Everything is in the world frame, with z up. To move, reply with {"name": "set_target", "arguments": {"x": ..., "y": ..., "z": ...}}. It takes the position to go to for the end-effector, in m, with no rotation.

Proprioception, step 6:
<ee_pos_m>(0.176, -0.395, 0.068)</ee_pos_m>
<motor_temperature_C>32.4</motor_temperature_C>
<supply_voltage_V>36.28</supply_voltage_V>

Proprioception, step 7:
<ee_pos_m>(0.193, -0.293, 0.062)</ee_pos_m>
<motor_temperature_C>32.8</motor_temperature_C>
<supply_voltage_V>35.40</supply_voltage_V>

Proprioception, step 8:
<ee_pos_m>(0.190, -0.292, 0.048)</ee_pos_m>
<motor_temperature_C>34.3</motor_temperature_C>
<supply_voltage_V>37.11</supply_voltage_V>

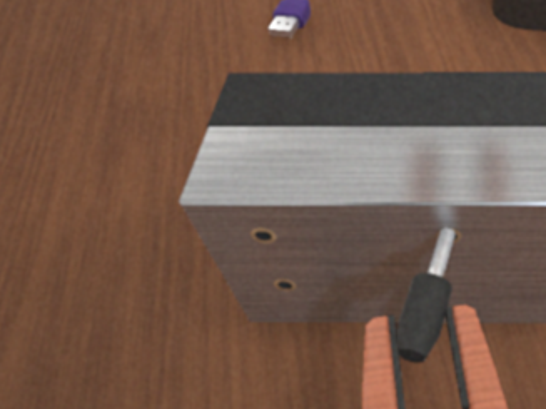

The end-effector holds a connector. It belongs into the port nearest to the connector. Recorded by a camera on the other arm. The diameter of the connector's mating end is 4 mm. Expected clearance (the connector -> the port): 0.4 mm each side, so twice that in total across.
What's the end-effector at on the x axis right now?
0.190
